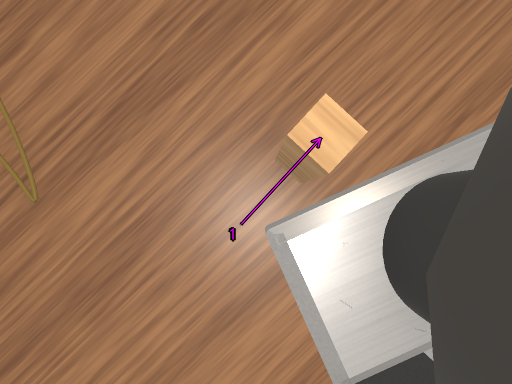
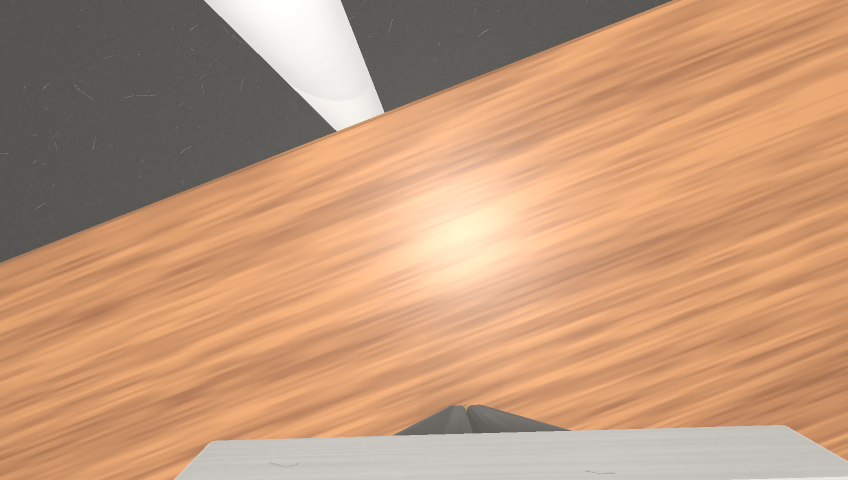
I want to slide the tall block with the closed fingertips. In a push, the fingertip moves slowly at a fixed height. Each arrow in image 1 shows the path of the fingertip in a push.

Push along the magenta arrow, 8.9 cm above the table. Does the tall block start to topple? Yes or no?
Yes
